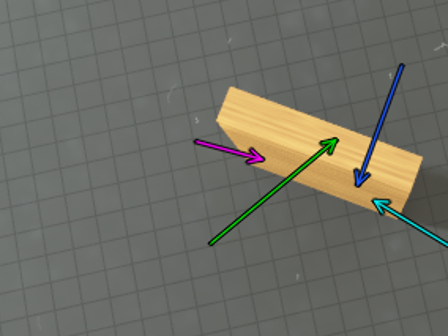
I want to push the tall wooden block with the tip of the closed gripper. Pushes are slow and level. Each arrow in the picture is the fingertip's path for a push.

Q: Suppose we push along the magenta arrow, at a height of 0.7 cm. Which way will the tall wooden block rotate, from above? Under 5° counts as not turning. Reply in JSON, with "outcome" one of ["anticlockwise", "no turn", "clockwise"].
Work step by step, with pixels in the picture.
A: The push goes from [196, 141] to [261, 159].
In the picture, it goes mostly right.
The center of mass is at [324, 161]. Projected to the push's height, it's at [328, 176].
The push's line passes through the center of mass.
Pushing right, through the center of mass, slides it with almost no turn.
Answer: {"outcome": "no turn"}
